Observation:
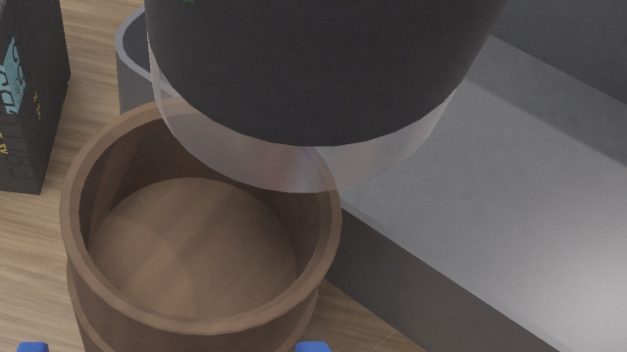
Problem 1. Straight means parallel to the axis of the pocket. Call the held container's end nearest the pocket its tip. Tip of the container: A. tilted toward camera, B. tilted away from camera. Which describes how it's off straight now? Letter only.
B

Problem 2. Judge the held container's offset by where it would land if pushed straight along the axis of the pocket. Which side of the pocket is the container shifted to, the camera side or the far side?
The far side, 12.7 mm.

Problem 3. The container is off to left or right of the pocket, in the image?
Right

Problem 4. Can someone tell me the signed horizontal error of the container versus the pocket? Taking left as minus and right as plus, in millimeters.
+13.9 mm

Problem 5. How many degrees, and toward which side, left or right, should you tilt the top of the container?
2 degrees, right

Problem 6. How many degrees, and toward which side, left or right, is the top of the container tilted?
2 degrees, left
